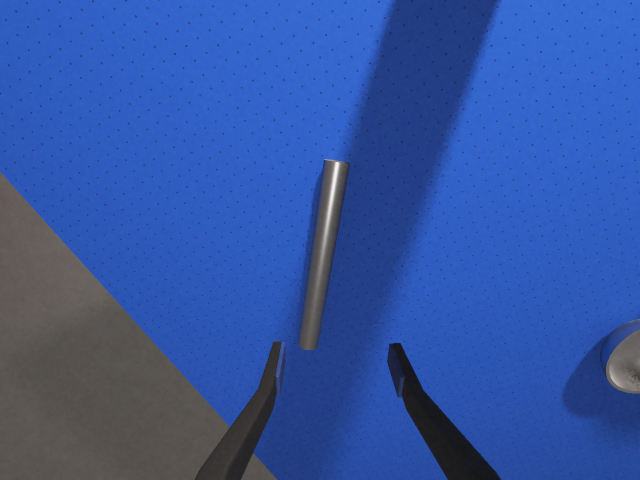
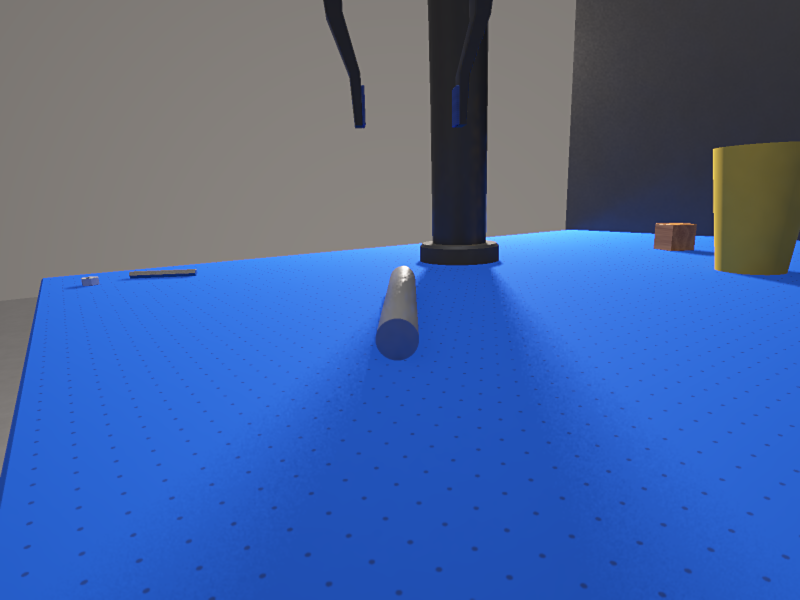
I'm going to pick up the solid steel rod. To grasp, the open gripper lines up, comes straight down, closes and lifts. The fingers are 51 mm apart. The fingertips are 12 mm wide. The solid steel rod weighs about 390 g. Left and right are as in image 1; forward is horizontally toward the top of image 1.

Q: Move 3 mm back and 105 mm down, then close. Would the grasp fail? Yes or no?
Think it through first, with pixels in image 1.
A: Open fingertips: (299, 265) and (359, 266)
Their height above the table: 7 mm
Way in: clear.
The fingers overlap it by 13 mm from their tips.
Width at the pads: 19 mm
Once gripped, the pads press on it head-on.
Weight: about 390 g
Center of mass: (320, 262), 4 mm horizontally from the middle of where it's gripped
The pads can hold that.
Answer: No
